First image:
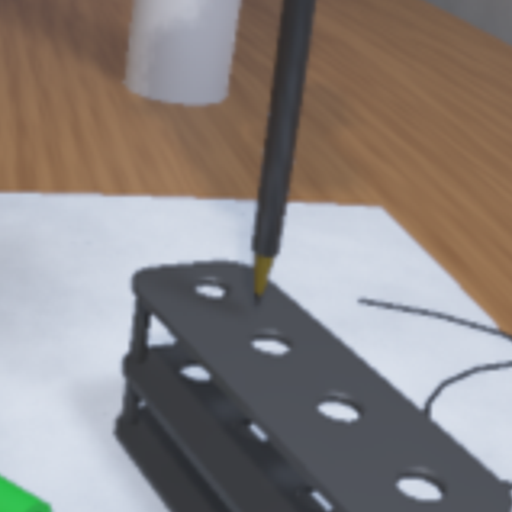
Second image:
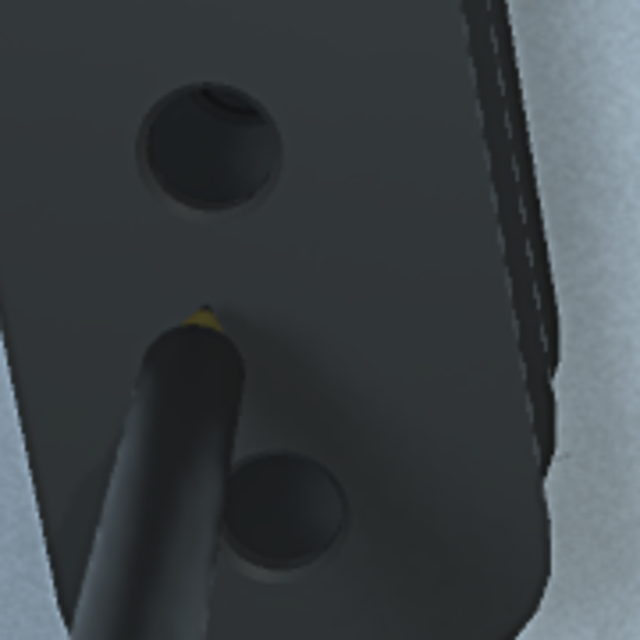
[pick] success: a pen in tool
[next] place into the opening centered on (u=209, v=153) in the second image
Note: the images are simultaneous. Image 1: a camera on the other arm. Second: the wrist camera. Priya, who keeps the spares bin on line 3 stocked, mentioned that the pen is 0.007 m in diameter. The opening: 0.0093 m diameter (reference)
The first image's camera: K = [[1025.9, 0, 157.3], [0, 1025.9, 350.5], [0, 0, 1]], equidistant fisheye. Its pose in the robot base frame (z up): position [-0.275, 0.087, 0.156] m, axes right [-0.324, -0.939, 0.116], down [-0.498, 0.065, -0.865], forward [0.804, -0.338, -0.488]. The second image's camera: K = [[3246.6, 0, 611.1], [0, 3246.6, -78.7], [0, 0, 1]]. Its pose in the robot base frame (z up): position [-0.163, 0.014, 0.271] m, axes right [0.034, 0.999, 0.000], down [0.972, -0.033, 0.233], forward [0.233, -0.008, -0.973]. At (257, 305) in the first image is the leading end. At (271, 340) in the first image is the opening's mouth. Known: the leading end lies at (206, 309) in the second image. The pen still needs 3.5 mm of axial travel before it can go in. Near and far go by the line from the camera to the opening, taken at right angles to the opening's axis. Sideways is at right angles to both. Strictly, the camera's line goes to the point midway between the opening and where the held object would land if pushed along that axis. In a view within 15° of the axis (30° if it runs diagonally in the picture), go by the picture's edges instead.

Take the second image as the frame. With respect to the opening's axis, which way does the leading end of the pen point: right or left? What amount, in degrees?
Left, 2°

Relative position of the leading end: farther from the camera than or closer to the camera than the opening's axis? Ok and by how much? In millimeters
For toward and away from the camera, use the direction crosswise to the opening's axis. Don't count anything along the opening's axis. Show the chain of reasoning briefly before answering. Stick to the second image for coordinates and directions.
The second image: leading end at (206, 309), opening at (209, 153)
The first image: leading end at (257, 305), opening at (271, 340)
Let g be the gap along the axis, d the offset away from the second image's camera, and s the offset to the right in the second image
s ≈ 3.7 mm
In the second image it looks 10.5 mm out along the axis: 0.32 g + 0.95 d - 0.02 s = 10.5
In the first image it looks 7.5 mm out along the axis: 0.89 g + 0.46 d - 0.06 s = 7.5
Solving: g = 3.5 mm, d = 9.9 mm
Answer: Farther, 9.9 mm

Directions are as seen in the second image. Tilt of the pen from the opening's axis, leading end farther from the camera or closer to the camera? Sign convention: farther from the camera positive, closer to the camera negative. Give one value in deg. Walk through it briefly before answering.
If it were straight, the pen would be seen about 21° from end-on
It's seen about 17° from end-on
Its tail end leans 21 - 17 = 4° closer to the camera, so its leading end points farther from the camera
Answer: 4
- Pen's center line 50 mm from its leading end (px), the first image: (285, 108)
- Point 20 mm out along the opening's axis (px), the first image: (286, 262)
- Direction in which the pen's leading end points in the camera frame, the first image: [-0.07, 0.83, 0.56]
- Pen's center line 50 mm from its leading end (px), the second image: (153, 562)
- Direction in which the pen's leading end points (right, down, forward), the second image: [-0.06, -0.17, 0.98]
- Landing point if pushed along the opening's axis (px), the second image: (211, 292)
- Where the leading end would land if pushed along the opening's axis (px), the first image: (254, 318)

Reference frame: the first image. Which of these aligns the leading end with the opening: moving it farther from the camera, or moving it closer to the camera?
Closer

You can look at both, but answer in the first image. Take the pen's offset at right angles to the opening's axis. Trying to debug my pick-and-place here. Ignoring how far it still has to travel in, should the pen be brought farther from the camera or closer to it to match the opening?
Closer

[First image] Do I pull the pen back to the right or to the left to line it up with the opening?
right
